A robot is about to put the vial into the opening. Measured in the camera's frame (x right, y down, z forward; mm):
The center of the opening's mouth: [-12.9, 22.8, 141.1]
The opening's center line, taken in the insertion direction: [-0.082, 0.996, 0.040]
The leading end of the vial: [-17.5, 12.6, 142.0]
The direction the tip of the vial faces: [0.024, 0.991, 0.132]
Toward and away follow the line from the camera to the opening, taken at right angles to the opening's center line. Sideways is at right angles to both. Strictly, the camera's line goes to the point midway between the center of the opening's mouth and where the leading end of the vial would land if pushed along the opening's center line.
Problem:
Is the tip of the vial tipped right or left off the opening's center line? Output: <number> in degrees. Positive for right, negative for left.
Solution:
7

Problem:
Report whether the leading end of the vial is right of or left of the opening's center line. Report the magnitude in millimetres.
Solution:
5 mm left

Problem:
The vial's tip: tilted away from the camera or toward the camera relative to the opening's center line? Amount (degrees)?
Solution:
5° away

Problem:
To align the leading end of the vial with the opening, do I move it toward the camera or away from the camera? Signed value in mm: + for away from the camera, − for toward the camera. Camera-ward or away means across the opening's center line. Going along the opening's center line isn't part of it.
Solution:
-2
